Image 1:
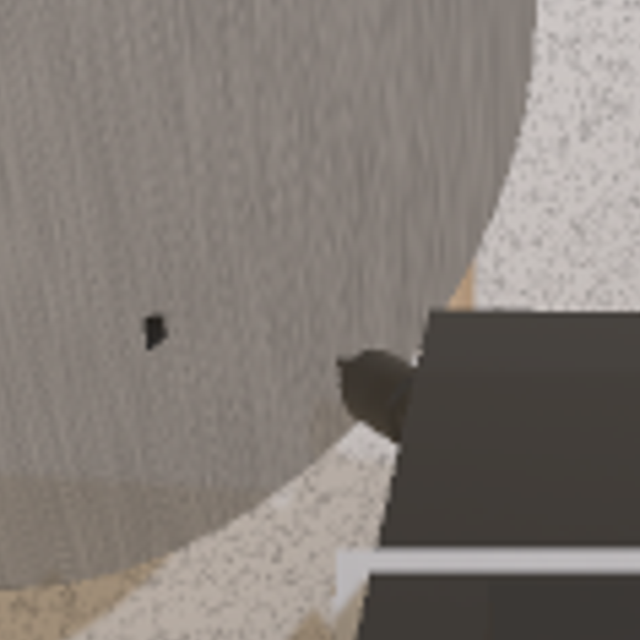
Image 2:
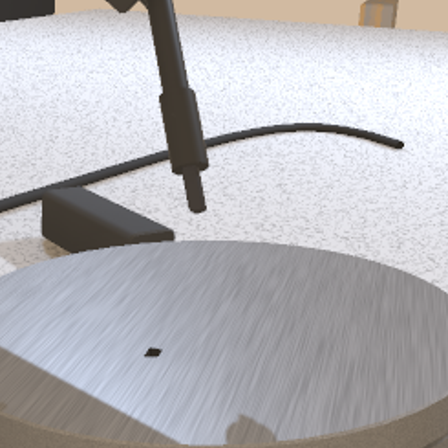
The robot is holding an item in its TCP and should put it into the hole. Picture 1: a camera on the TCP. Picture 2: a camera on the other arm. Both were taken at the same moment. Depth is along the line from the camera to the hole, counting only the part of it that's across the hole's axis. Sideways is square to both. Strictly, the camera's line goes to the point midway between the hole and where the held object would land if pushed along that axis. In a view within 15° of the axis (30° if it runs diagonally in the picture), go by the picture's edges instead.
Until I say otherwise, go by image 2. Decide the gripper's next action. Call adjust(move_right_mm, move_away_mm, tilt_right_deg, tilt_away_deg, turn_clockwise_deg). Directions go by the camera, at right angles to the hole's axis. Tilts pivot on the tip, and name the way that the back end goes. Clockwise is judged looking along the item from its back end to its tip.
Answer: adjust(-8.8, -2.4, 8, -29, -2)
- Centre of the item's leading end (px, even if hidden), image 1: [350, 373]
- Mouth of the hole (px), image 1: [155, 329]
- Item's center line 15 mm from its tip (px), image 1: [397, 400]
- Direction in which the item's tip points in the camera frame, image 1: [-0.33, -0.22, 0.92]
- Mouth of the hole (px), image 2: [153, 352]
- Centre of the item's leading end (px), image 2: [198, 211]
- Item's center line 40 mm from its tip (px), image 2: [160, 8]
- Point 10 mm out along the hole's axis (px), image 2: [151, 299]
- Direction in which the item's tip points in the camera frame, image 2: [0.15, 0.94, -0.29]
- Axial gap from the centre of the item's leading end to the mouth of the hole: 2.54 cm
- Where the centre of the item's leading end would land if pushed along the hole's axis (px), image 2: [202, 346]
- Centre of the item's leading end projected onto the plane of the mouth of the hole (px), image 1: [211, 267]
